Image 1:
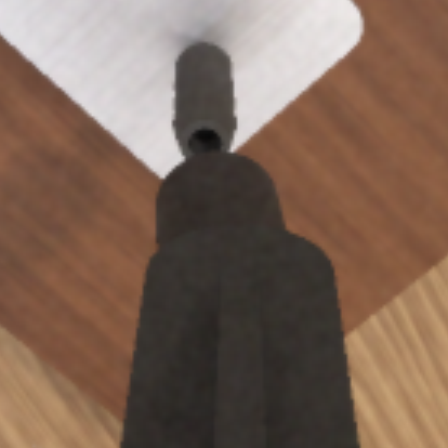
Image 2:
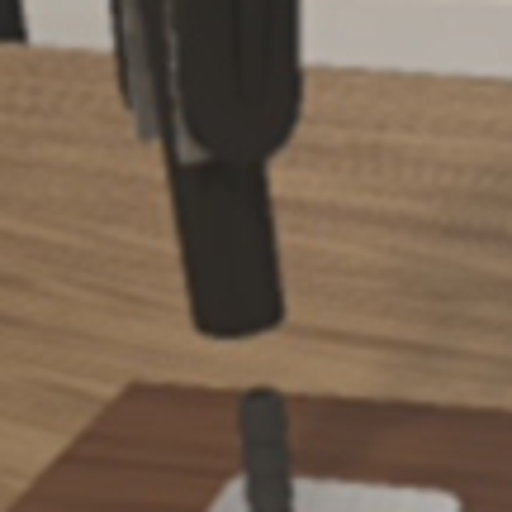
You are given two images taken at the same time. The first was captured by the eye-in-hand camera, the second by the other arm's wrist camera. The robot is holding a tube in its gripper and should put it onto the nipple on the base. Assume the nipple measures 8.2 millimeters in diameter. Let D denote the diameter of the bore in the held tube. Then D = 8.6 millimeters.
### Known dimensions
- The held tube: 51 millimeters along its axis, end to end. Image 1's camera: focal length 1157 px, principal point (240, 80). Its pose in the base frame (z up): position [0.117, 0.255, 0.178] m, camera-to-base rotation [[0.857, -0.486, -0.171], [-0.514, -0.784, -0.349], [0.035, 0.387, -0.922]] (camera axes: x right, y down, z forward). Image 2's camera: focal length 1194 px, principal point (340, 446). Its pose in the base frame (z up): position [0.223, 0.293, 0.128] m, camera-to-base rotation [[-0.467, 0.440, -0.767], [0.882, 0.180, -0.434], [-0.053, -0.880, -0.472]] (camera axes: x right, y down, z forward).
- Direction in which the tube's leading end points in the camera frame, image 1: [-0.09, -0.38, 0.92]
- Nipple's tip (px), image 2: (260, 394)
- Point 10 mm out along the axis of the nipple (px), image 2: (254, 333)
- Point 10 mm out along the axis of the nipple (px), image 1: (205, 181)
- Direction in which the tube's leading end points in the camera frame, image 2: [0.10, 0.86, 0.49]
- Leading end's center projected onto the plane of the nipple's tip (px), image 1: (215, 159)
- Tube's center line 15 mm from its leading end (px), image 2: (224, 222)
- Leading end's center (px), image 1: (217, 205)
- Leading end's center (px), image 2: (239, 320)
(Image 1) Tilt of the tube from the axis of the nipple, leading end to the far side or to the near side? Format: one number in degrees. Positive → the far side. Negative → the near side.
0.0
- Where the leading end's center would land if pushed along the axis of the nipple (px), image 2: (246, 392)
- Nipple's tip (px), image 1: (205, 143)
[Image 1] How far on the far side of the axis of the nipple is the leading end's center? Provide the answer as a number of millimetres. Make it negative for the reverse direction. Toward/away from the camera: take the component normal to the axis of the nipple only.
2.2
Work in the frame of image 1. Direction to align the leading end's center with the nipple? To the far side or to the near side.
Near side
